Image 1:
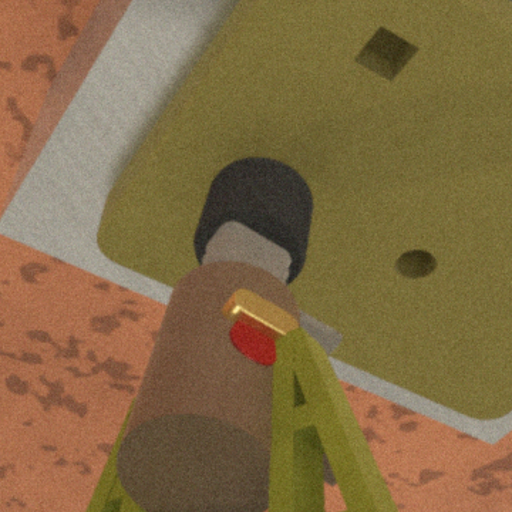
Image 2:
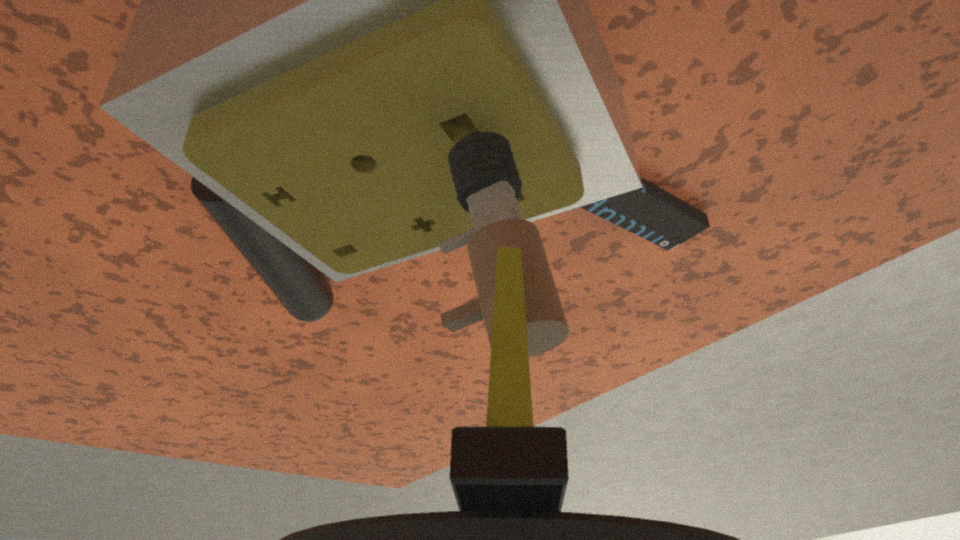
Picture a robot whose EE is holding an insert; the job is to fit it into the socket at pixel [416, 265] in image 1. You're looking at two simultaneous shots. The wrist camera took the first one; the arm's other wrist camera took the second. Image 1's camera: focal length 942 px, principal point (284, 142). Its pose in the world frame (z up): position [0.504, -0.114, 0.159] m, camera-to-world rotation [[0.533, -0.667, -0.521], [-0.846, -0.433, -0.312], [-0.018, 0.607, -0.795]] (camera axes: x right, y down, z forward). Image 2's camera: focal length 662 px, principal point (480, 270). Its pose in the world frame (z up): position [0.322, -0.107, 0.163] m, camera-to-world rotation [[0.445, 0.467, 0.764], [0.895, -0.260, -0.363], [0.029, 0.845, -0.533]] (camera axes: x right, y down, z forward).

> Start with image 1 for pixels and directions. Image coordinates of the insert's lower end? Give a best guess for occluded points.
(265, 183)
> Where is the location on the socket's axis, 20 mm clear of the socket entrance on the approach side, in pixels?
(429, 365)
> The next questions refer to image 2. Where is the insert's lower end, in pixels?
(475, 138)
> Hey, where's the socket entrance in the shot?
(363, 164)
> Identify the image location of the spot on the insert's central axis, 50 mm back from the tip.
(525, 322)
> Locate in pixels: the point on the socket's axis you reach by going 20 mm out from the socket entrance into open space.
(358, 229)
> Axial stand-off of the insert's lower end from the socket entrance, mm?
2.0 mm
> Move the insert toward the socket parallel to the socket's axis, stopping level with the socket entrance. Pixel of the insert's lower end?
(474, 131)
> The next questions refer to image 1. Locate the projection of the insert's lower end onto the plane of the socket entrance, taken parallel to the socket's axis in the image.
(265, 174)
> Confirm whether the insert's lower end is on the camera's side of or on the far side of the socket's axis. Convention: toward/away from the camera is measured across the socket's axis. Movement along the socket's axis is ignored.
camera's side
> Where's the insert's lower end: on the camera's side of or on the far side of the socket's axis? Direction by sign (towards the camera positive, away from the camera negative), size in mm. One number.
20.0
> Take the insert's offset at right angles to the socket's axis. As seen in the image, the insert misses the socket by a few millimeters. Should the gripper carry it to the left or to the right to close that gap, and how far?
To the right, 22.3 mm
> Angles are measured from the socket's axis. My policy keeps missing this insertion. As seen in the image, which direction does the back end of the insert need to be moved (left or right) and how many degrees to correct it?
Right, 4 degrees
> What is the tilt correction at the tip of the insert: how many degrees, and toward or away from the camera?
9° toward the camera
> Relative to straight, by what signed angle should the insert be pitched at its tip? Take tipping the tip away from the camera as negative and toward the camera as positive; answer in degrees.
+9°
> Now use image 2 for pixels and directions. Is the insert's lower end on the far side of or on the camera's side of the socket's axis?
camera's side
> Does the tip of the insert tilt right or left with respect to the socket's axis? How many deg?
left, 10°
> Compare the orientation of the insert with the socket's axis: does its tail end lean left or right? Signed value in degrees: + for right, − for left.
10
